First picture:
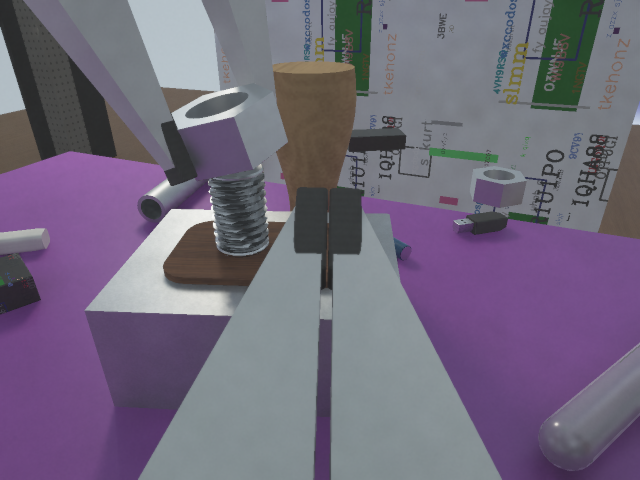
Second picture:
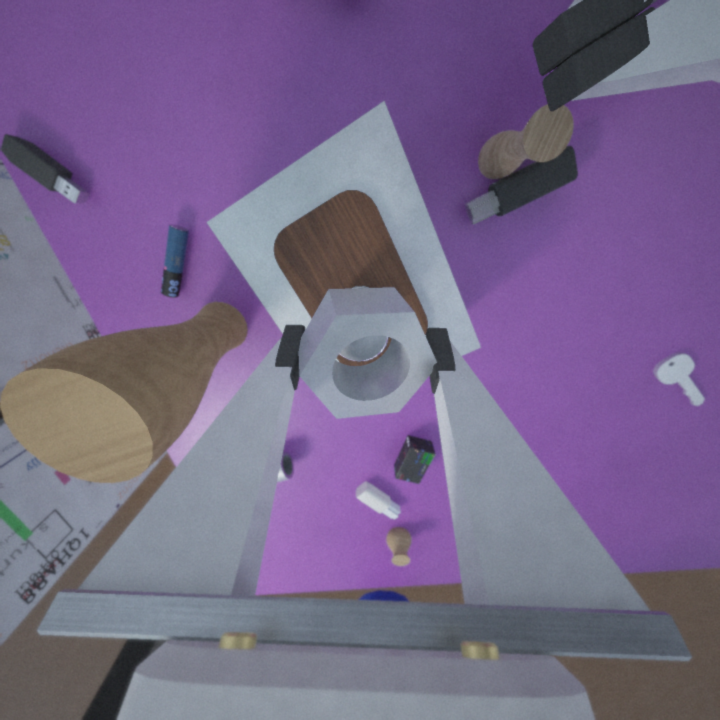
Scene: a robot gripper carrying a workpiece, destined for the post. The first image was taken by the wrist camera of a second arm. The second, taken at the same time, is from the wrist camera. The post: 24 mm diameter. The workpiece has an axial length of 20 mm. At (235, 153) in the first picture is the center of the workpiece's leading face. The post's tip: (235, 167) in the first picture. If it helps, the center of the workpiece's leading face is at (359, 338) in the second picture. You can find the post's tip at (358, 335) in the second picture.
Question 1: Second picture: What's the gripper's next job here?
Tilt the workpiece's rear end 13.0 degrees to the left and 7.4 degrees nearer to the camera, pivoting on its leading end. Move the workpiece 1.2 mm further from the camera. Then slide it straight on.
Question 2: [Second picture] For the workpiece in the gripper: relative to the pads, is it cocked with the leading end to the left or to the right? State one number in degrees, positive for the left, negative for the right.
12.5
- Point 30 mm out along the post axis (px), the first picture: (227, 91)
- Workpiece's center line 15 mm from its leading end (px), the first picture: (222, 118)
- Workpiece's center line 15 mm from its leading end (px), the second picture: (368, 360)
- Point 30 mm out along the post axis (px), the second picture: (355, 371)
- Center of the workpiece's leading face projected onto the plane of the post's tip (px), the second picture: (360, 332)
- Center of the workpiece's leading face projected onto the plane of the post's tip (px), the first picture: (236, 168)
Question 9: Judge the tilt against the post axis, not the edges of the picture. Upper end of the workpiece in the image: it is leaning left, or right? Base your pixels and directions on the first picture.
left
